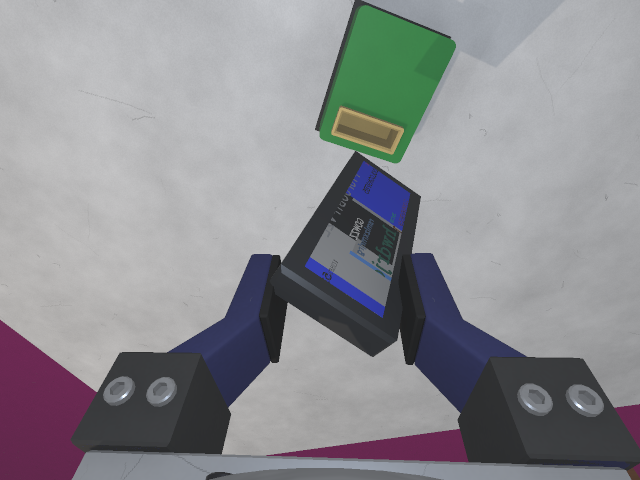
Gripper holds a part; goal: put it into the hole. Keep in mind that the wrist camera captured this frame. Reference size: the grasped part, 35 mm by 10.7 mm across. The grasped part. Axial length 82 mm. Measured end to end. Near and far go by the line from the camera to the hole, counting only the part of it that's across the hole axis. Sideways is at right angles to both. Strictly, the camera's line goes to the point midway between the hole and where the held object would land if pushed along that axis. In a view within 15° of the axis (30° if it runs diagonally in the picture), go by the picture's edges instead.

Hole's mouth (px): [367, 131]
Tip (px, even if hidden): [381, 181]
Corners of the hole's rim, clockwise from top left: [342, 112], [399, 131], [390, 149], [336, 131]
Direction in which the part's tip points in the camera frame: [0.31, -0.56, 0.77]
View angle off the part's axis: 26°
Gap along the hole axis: 63.9 mm
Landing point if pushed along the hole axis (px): [367, 135]
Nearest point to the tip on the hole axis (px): [382, 176]
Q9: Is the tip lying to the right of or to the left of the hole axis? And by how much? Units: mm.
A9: 0.8 mm left
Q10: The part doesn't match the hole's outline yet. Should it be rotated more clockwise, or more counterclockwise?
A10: It should be rotated more counterclockwise.
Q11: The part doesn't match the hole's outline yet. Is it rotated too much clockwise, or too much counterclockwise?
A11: It's rotated too much clockwise.
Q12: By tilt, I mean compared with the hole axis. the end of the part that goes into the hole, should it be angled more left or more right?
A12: left
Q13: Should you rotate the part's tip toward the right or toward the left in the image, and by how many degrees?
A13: Toward the left, 16°
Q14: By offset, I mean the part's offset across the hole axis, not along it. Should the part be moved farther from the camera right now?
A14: No
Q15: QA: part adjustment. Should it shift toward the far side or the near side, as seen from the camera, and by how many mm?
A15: Near side, 2.4 mm
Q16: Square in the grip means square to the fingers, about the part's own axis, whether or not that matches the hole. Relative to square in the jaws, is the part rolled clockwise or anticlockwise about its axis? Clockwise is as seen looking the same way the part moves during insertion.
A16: Clockwise
